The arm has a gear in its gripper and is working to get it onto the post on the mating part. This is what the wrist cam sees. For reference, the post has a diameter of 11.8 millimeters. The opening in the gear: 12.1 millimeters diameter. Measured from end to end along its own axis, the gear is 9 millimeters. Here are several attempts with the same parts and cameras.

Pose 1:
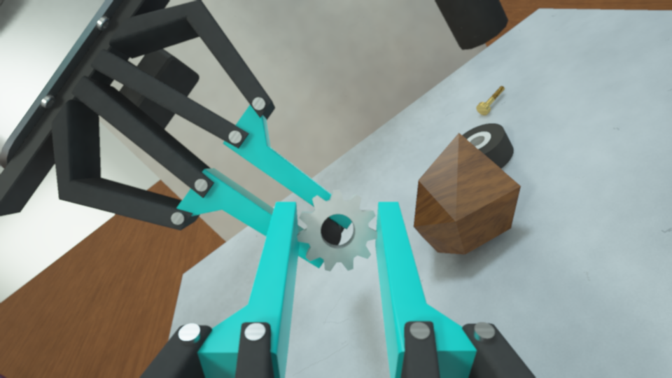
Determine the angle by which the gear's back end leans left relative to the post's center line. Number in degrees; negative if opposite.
-2.7

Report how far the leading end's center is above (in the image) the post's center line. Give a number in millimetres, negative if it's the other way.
3.1

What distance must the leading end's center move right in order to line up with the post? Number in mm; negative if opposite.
-4.1
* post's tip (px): [326, 235]

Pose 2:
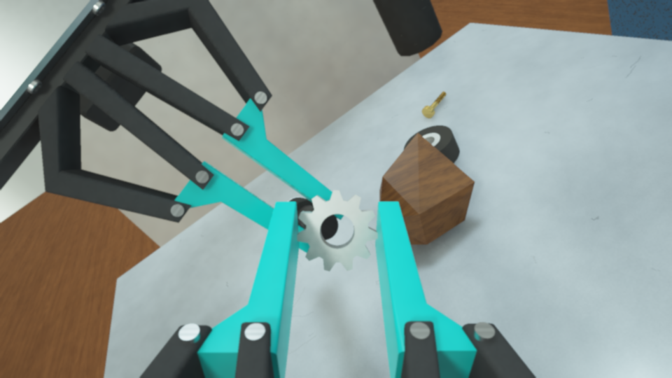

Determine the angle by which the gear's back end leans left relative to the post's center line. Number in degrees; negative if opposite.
10.7

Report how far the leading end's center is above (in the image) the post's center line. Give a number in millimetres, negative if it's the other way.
0.0

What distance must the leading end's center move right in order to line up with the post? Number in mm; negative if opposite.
-2.7
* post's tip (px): [323, 225]

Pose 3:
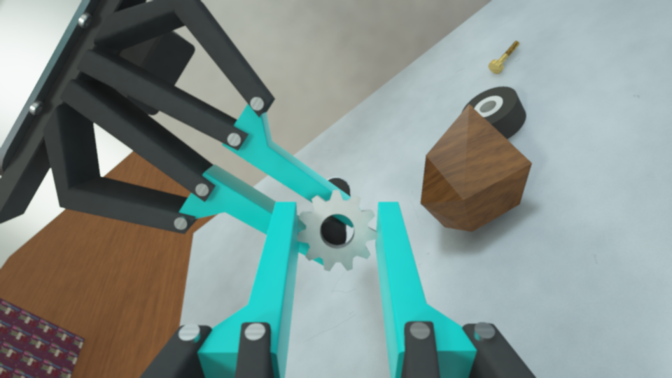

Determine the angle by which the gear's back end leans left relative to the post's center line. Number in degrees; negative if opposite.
-0.9

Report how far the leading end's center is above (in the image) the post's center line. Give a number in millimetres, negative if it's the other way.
3.7

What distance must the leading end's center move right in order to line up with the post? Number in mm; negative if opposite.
-2.3
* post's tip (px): [331, 236]

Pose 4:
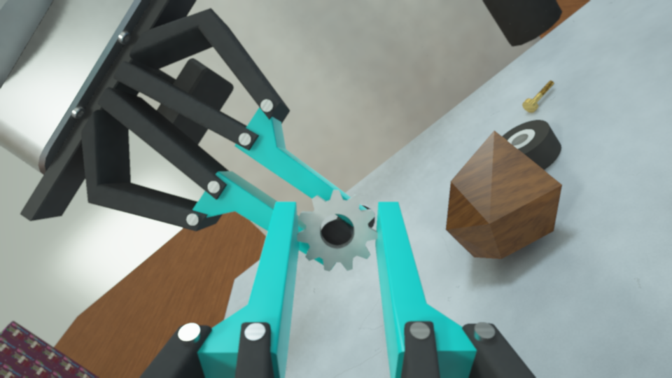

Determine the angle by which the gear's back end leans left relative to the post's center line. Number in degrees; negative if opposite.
-8.4

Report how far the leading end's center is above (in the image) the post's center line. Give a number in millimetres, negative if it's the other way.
2.9

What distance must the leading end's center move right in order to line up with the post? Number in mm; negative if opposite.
-0.9
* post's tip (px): [335, 236]

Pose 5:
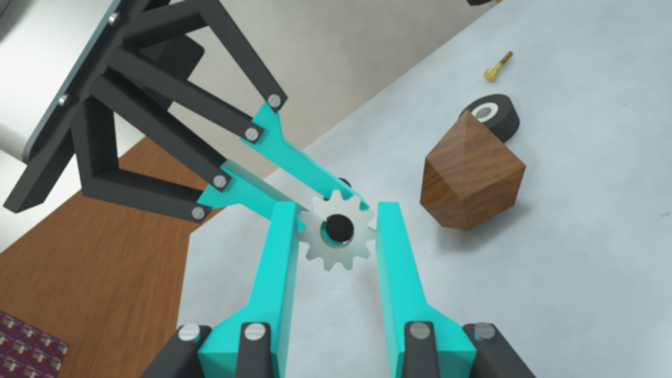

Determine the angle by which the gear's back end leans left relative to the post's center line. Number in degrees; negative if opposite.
0.3

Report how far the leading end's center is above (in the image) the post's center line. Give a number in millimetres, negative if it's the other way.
2.5

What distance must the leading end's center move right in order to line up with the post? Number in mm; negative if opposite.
1.4
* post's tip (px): [340, 228]

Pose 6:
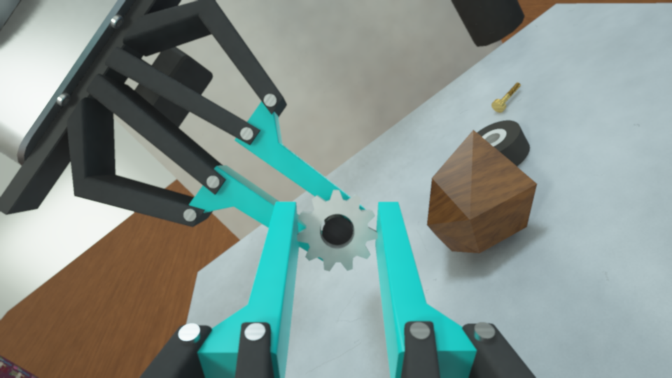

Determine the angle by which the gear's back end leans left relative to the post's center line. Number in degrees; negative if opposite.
-1.9

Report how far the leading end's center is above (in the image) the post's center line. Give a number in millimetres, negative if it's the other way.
1.9

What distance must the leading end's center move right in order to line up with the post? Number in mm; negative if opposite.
0.0
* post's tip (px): [337, 232]

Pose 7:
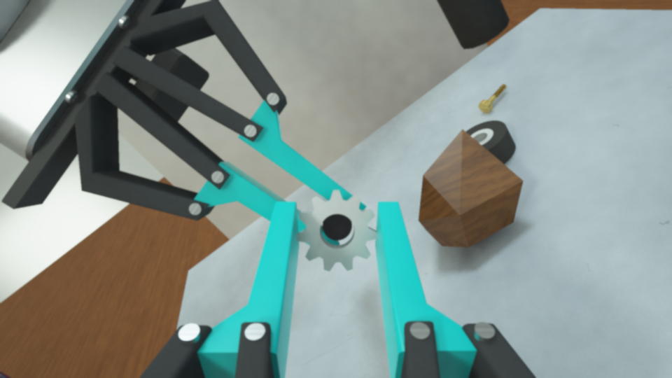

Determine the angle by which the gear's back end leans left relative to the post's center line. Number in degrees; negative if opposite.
0.0

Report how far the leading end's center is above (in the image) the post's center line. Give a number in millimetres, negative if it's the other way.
0.0

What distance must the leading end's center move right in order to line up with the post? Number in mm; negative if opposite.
0.0
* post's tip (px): [337, 225]

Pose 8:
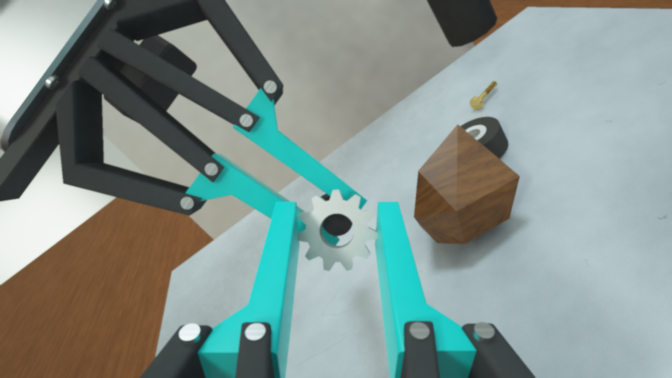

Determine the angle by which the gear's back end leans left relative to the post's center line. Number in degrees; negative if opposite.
5.3

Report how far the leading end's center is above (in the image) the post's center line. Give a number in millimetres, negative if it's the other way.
-2.9

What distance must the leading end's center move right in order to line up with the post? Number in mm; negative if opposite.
0.0
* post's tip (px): [337, 220]
